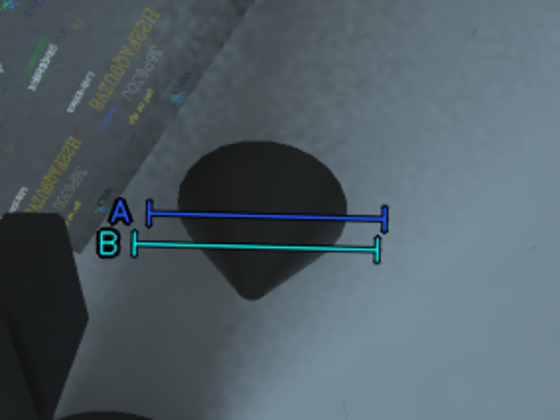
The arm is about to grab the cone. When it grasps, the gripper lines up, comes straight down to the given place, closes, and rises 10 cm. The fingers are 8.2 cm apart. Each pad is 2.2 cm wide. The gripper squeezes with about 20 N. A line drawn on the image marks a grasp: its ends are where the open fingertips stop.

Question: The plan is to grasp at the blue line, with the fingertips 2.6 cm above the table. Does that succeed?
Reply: No
